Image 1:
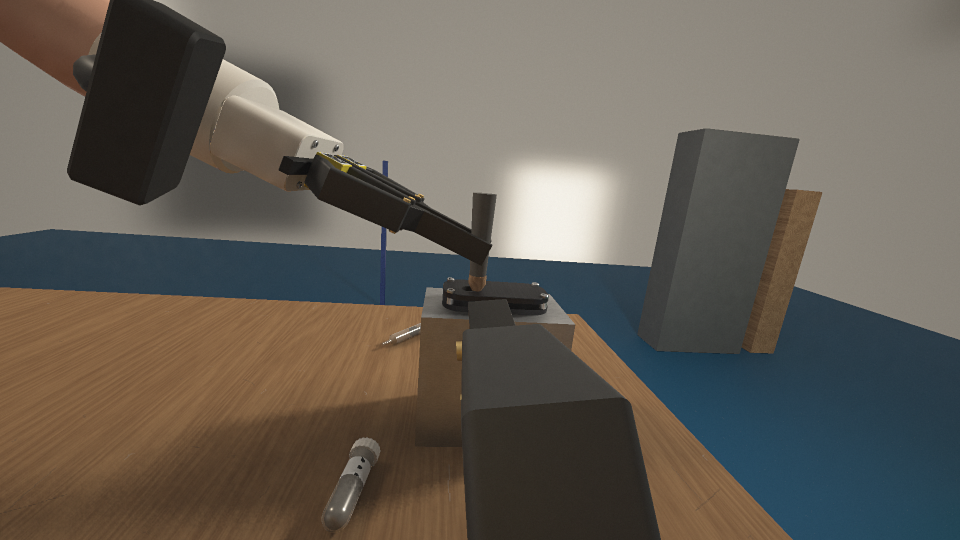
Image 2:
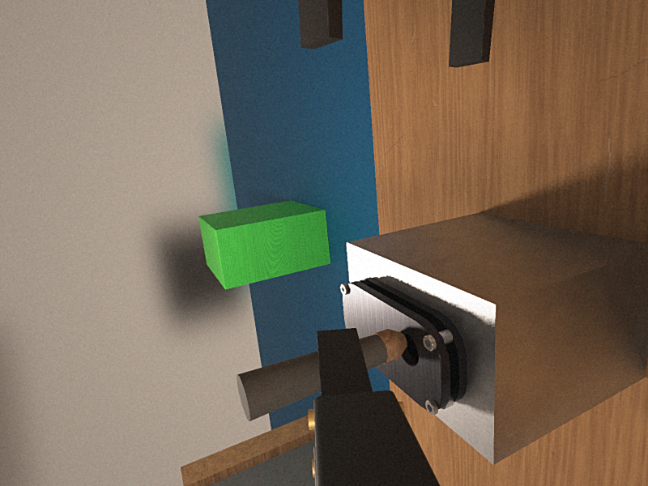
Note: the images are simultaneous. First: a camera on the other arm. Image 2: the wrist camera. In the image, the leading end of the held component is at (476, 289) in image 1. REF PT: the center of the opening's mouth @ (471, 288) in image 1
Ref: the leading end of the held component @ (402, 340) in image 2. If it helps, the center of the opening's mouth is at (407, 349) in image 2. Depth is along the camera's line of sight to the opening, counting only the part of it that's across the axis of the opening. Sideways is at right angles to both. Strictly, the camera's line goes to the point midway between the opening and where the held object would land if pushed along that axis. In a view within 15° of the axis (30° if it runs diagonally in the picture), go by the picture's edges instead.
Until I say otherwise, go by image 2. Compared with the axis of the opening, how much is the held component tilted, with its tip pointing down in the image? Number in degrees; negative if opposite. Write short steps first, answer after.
Tip at (402, 340)
50 mm back along its center line: (292, 380)
If it were straight, that would be at (292, 380)
The difference has a component of 0.0 px up in the image
At about 2.82 px/mm, that's 0.0 / 2.82 = 0.0 mm
Its back end leans asin(0.0 / 50) = 0° that way
Final answer: 0
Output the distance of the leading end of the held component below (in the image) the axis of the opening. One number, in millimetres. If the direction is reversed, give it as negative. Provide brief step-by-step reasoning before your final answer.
Tip at (402, 340), opening at (407, 349)
Gap along the axis ≈ 0.1 mm
Pushed straight in, it lands at (402, 340)
Its miss has a component of 10.3 px up in the image
Scale that way ≈ 2.51 px/mm
Offset = 10.3 / 2.51 = 4.1 mm
Final answer: -4.1
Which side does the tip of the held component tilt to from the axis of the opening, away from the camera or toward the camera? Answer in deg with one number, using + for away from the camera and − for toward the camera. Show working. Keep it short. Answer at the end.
If it were straight, the held component would be seen about 60° from end-on
It's seen about 60° from end-on
Its back end leans 60 - 60 = 0°
Final answer: 0
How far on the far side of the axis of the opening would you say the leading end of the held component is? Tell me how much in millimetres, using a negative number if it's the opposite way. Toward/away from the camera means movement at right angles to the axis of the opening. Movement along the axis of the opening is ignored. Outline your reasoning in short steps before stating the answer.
Image 2: tip at (402, 340), opening at (407, 349)
Image 1: tip at (476, 289), opening at (471, 288)
Let g be the gap along the axis, d the offset away from image 2's camera, and s the offset downward in image 2
s ≈ -4.1 mm
In image 2 it looks 0.7 mm out along the axis: 0.86 g + 0.5 d + 0.01 s = 0.7
In image 1 it looks 3.6 mm across the axis (right is positive): 0.76 d - 0.65 s = 3.6
Solving: g = 0.1 mm, d = 1.2 mm
Final answer: 1.2
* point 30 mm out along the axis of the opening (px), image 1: (474, 248)
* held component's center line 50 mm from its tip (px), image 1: (482, 220)
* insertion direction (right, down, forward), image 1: [-0.08, 0.97, 0.24]
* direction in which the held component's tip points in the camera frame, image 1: [-0.08, 0.97, 0.24]
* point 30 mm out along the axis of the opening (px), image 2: (344, 372)
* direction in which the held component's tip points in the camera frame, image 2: [0.89, -0.19, 0.40]
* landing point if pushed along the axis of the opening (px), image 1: (476, 290)
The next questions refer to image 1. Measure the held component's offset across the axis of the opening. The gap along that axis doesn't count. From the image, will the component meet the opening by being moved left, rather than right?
Yes
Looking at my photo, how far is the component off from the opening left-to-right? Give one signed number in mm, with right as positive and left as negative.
+3.7 mm
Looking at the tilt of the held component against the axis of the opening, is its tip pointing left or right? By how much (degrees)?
0°
